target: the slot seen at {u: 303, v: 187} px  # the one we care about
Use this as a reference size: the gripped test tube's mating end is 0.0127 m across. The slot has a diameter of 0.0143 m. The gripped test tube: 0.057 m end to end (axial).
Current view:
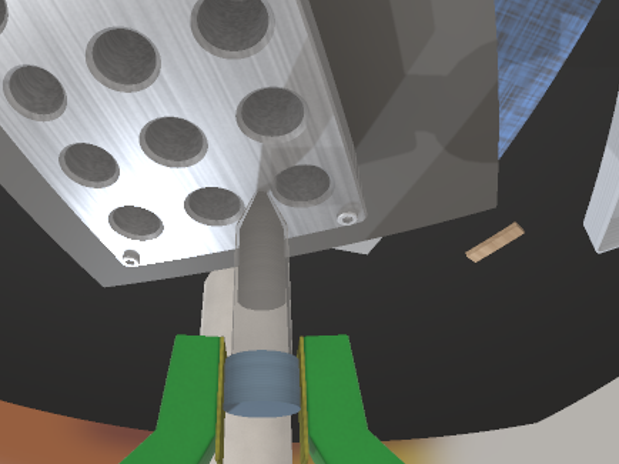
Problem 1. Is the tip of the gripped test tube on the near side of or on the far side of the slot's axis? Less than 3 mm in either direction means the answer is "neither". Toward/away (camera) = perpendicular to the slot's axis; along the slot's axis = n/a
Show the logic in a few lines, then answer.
Tip at (261, 191), slot at (303, 187)
Gap along the axis ≈ 0.2 mm
Pushed straight in, it lands at (261, 191)
Its miss has a component of 2.3 px to the far side
Scale that way ≈ 2.56 px/mm
Offset = 2.3 / 2.56 = 0.9 mm
Final answer: neither
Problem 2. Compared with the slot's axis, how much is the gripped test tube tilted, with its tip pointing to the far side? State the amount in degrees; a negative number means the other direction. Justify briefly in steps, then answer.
If it were straight, the gripped test tube would be seen about 48° from end-on
It's seen about 51° from end-on
Its tail end leans 51 - 48 = 3° to the far side, so its tip points to the near side
Final answer: -3
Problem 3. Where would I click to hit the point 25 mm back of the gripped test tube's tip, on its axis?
(261, 276)
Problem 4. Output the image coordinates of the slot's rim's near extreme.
(303, 168)
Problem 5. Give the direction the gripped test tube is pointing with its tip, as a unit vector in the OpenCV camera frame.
[0.00, -0.70, 0.72]
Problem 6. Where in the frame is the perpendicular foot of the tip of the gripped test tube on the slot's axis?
(303, 187)
